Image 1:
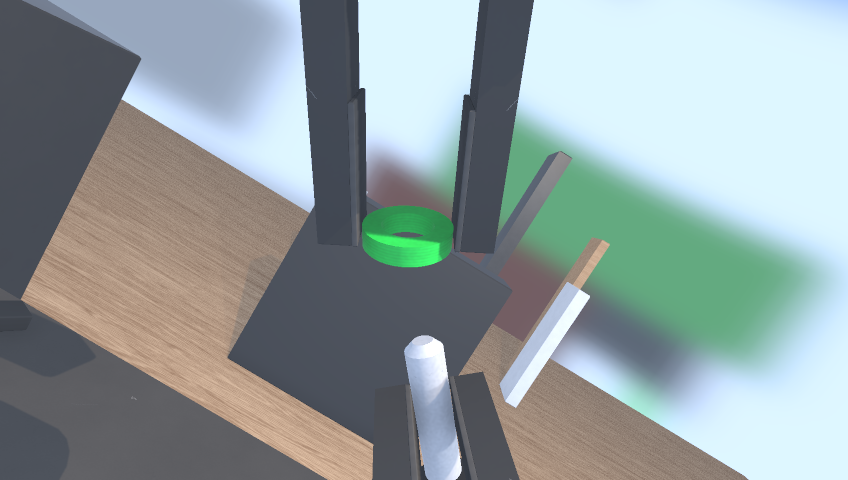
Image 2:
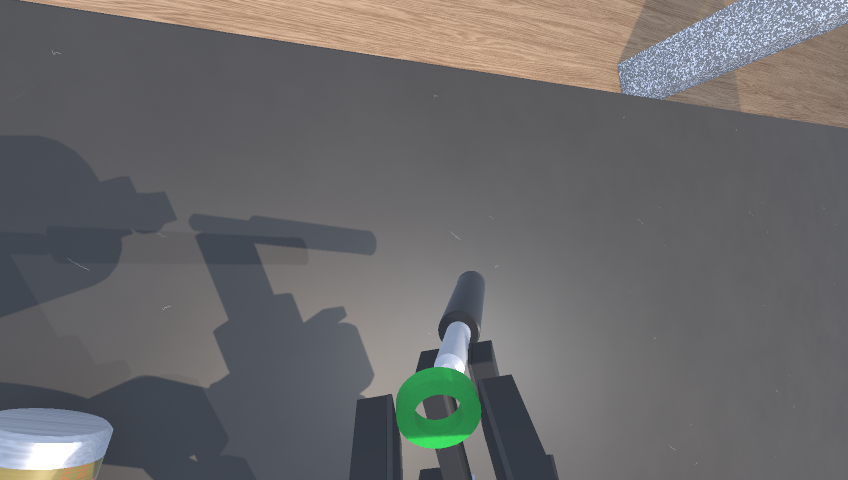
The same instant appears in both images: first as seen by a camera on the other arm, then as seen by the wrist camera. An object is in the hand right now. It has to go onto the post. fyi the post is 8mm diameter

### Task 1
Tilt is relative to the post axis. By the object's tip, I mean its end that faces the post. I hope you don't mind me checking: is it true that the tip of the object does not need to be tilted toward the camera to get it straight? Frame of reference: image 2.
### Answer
Yes

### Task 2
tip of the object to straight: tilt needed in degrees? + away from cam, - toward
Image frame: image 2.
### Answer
+10°

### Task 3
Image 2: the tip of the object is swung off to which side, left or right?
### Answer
left

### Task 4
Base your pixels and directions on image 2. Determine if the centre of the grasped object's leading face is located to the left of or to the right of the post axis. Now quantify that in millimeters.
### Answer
Left, 0.7 mm

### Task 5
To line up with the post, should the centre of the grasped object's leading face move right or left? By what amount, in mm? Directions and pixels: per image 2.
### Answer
Right, 0.7 mm

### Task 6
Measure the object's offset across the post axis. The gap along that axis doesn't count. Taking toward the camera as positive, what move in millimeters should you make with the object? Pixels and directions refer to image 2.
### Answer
-1.6 mm
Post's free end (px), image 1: (422, 340)
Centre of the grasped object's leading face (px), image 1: (407, 244)
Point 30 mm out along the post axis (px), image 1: (398, 193)
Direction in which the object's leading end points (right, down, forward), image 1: [-0.06, 0.87, 0.49]
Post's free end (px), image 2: (448, 371)
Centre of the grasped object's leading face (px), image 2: (436, 400)
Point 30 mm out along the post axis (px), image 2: (431, 434)
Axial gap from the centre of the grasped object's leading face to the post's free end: 19.7 mm
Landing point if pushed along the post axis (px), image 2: (447, 364)
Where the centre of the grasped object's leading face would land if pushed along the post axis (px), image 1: (422, 336)

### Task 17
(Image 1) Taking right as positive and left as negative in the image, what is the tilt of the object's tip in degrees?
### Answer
-10°

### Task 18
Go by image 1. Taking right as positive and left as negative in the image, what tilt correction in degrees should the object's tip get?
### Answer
10°

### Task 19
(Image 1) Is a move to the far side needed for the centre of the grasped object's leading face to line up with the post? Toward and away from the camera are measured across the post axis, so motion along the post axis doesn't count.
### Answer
No
